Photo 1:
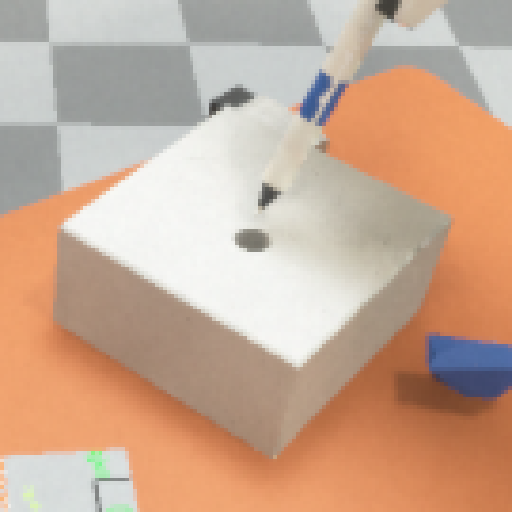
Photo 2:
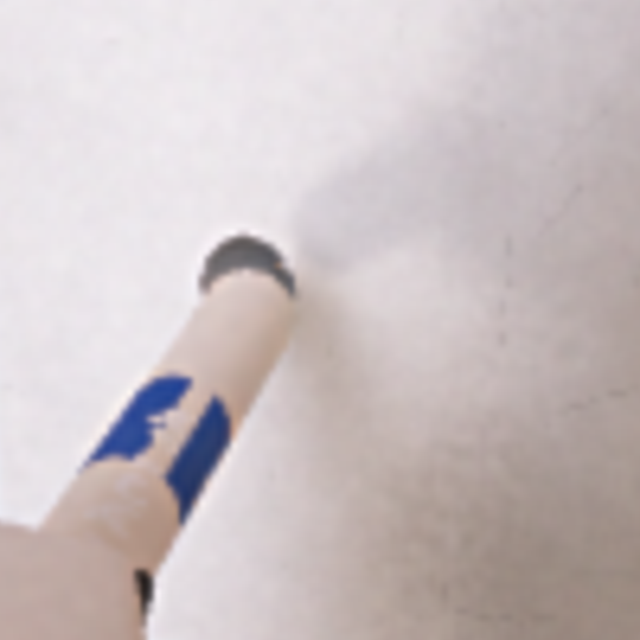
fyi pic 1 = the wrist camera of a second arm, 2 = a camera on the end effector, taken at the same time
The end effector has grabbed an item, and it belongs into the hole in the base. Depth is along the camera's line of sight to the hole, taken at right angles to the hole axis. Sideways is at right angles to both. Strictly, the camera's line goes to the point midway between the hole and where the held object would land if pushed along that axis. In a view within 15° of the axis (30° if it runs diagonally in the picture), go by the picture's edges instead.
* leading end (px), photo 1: (257, 214)
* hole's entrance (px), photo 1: (252, 240)
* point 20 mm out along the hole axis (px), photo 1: (265, 181)
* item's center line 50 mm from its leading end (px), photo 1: (346, 56)
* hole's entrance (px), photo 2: (247, 290)
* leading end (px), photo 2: (281, 266)
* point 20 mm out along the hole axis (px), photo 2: (128, 338)
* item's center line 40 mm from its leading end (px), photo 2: (144, 478)
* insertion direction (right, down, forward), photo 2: [0.41, -0.03, 0.91]
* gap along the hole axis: 4 mm
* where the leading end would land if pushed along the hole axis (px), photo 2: (301, 258)
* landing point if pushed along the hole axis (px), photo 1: (254, 225)
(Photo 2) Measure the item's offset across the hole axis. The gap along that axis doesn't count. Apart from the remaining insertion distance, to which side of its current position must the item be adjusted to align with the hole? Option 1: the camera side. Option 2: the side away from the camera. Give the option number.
2
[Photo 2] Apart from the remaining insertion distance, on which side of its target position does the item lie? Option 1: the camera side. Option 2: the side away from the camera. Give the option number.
1
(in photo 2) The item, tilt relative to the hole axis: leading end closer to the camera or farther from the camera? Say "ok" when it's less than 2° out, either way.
farther
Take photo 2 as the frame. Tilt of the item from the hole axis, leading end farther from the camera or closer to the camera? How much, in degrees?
farther, 10°
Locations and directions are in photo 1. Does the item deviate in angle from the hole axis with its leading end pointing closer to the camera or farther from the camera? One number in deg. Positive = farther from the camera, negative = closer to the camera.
-9
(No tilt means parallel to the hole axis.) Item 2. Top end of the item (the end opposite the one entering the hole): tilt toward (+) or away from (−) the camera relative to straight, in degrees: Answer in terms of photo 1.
-9°
